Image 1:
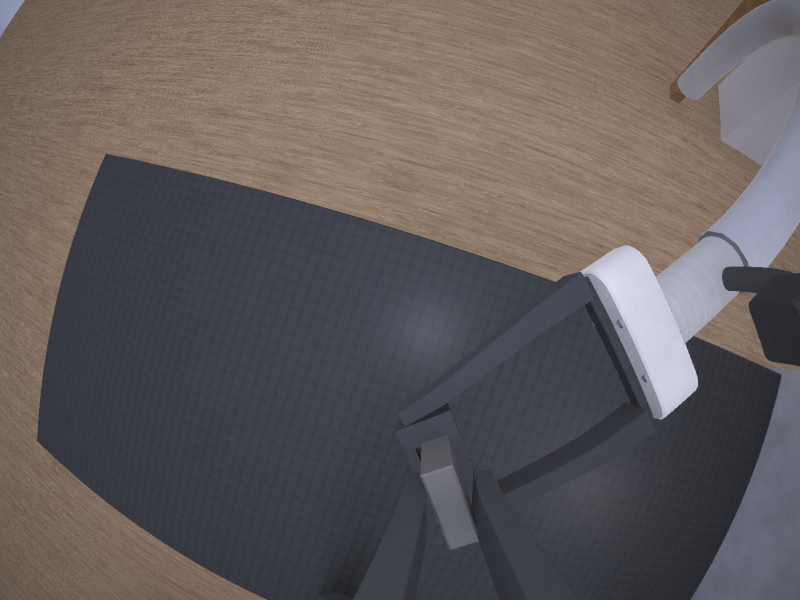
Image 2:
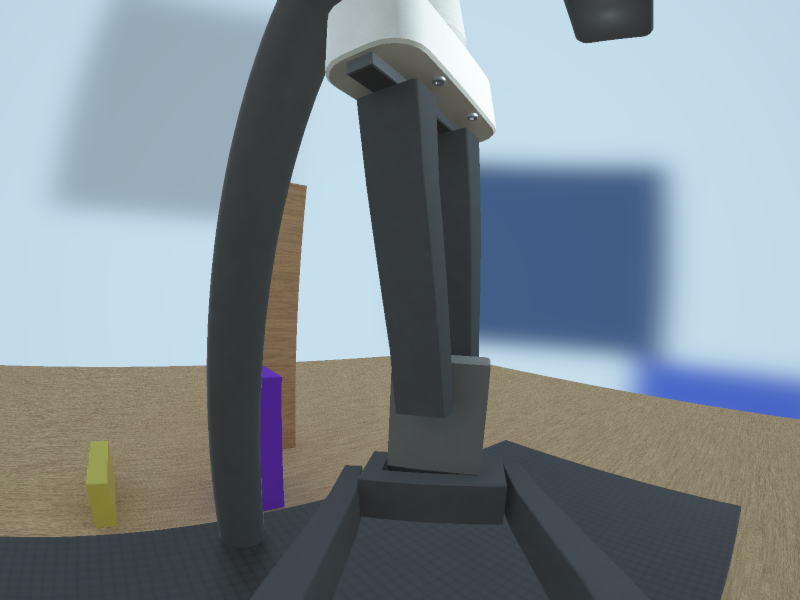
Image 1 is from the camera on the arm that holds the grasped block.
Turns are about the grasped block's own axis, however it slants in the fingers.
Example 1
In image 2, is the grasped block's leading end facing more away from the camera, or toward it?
Away
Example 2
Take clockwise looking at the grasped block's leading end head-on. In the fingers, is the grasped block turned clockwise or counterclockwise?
Clockwise
